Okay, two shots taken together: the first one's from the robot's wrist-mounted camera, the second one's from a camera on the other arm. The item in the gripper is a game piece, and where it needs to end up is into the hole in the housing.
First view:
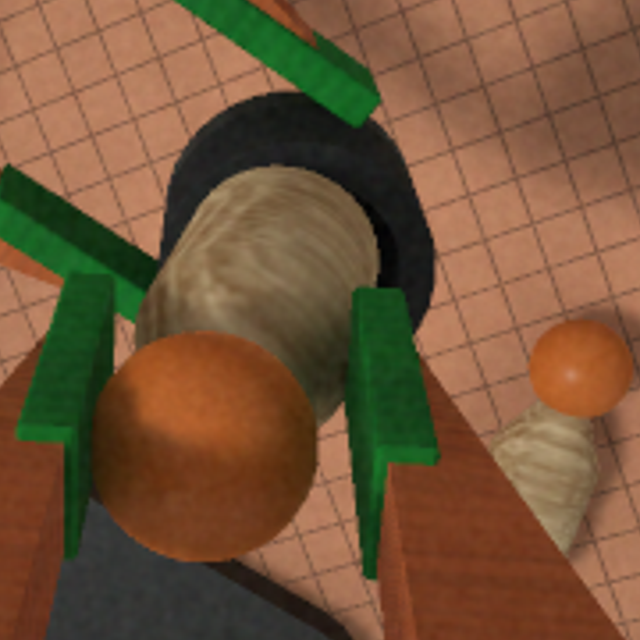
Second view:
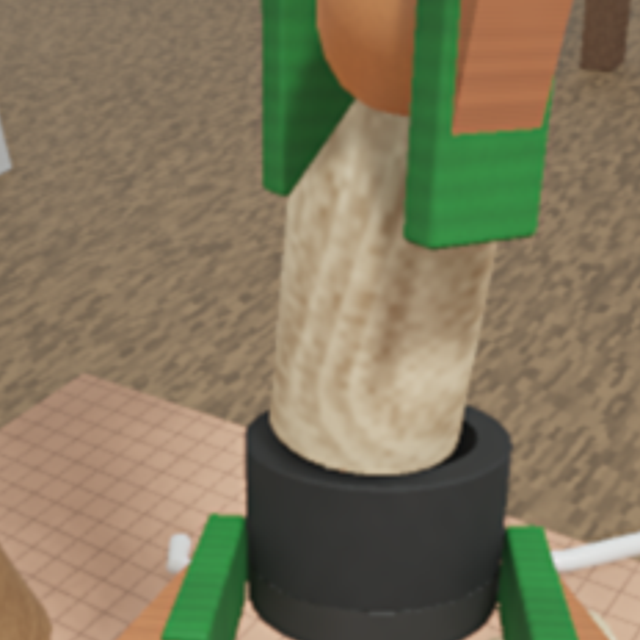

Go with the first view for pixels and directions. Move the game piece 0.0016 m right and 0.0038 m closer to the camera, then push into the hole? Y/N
No. That move goes the wrong way. Tilt the game piece's rear end 10° right, pivoting on its leading end. Shift the game piece 0.0016 m right and 0.0038 m farther from the camera. Then slide it straight in.
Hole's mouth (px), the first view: (295, 275)
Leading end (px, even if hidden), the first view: (281, 256)
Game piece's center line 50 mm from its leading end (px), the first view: (201, 449)
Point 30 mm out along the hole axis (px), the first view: (307, 383)
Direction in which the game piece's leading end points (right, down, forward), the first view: [0.25, -0.40, 0.88]
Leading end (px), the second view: (363, 425)
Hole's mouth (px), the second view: (377, 432)
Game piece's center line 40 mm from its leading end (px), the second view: (409, 101)
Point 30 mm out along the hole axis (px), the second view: (384, 198)
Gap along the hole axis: 0.0024 m
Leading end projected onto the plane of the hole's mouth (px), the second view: (363, 443)
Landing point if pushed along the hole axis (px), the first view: (280, 249)
